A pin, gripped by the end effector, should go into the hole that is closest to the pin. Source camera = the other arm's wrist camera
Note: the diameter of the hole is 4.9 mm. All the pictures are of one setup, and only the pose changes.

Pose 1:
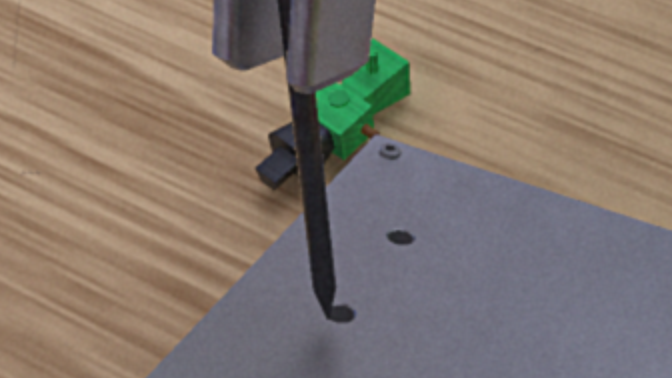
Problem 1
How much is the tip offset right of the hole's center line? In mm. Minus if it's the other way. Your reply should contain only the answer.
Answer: -2.0
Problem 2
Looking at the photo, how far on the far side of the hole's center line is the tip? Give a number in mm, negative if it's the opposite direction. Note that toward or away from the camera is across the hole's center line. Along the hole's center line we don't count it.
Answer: -4.0
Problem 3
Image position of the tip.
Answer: (328, 318)

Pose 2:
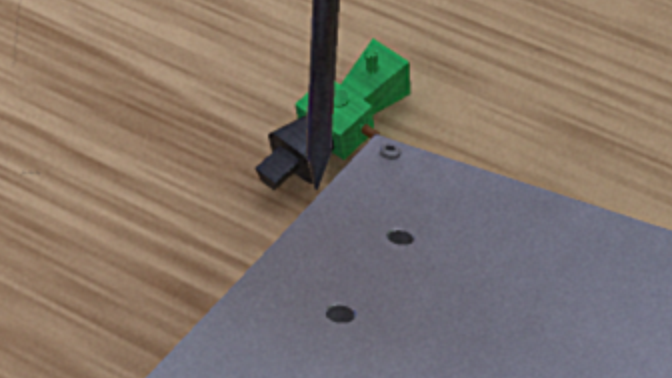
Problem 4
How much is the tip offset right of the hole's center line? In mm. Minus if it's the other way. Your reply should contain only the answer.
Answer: -5.5
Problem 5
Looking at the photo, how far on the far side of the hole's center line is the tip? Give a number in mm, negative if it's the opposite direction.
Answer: 1.4
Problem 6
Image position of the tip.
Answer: (316, 188)

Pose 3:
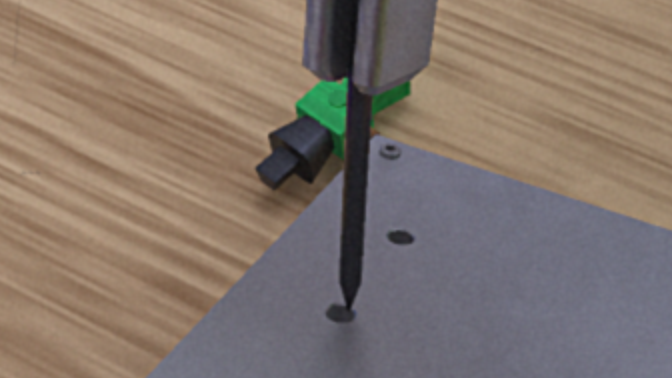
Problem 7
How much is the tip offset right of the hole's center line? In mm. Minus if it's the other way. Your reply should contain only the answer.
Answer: 1.3
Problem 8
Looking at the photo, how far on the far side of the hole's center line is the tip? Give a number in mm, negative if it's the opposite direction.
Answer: 0.8
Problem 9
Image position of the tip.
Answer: (348, 310)

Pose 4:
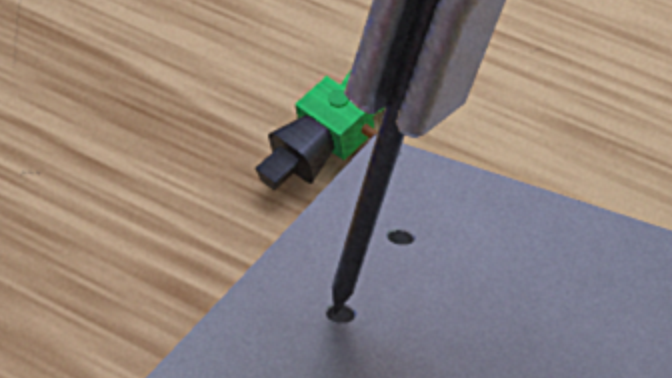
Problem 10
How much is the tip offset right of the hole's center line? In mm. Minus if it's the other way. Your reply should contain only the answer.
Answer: -1.0
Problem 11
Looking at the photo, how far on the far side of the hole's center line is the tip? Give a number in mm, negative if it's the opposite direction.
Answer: -0.6
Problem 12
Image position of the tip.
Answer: (335, 313)

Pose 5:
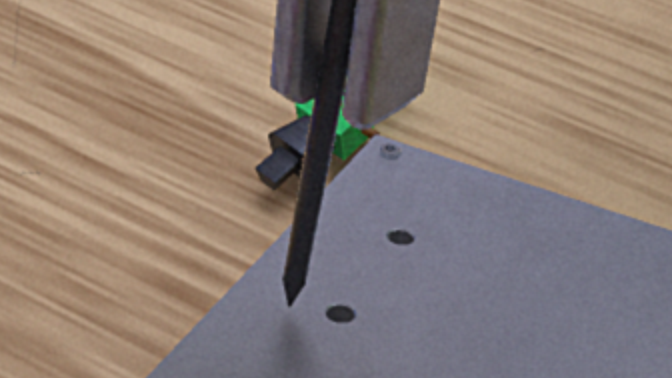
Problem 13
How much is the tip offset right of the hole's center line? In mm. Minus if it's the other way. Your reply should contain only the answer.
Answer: -8.6
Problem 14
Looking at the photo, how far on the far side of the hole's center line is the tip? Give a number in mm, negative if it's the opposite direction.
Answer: -1.5
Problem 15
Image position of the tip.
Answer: (289, 306)

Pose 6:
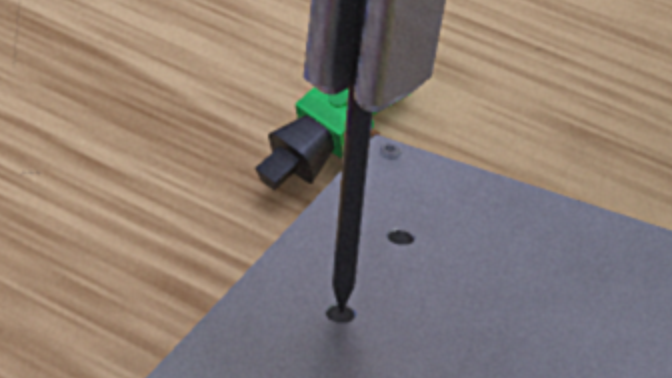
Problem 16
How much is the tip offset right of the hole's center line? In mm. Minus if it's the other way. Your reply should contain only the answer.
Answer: 0.0
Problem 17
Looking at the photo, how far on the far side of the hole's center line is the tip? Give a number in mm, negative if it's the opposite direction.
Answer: 0.0
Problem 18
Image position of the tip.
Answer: (340, 312)

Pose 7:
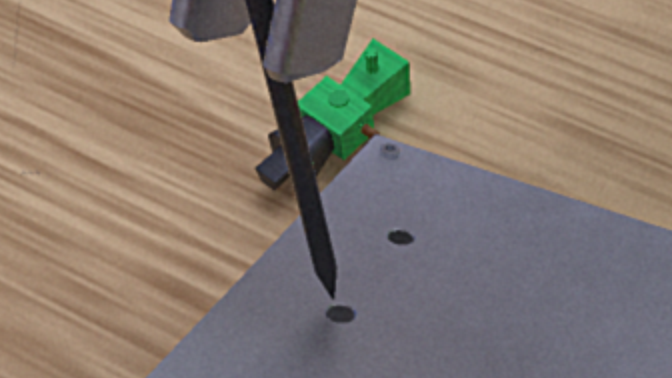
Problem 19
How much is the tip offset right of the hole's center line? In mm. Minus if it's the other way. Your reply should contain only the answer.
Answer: -1.5
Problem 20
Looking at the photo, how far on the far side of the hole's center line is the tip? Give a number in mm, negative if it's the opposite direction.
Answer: 1.6
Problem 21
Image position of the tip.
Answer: (333, 298)

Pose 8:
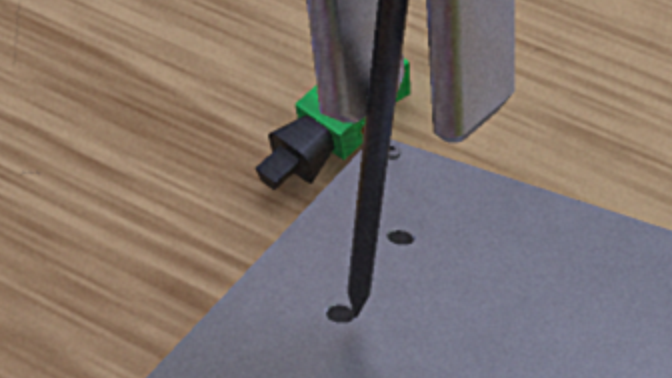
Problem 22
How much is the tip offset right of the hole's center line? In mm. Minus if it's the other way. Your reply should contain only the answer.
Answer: 2.6
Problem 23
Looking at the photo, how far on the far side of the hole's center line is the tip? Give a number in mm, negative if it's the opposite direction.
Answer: -3.2
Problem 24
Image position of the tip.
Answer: (355, 316)
